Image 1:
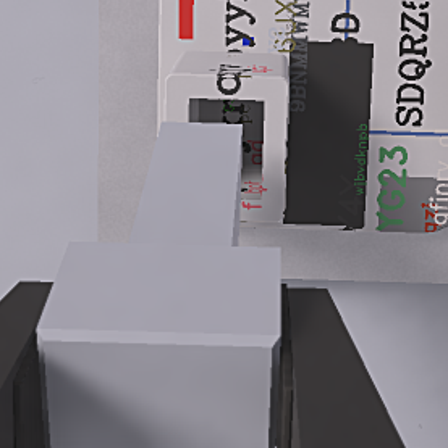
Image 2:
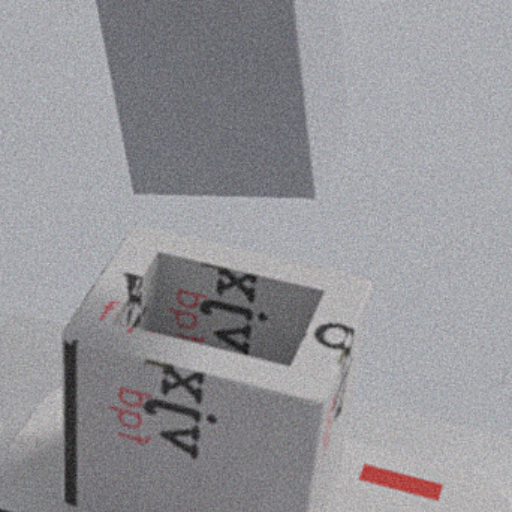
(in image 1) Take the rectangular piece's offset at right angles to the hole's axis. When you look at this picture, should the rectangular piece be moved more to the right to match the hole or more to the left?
right
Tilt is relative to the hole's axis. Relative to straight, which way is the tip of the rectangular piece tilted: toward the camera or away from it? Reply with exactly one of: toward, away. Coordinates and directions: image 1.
toward
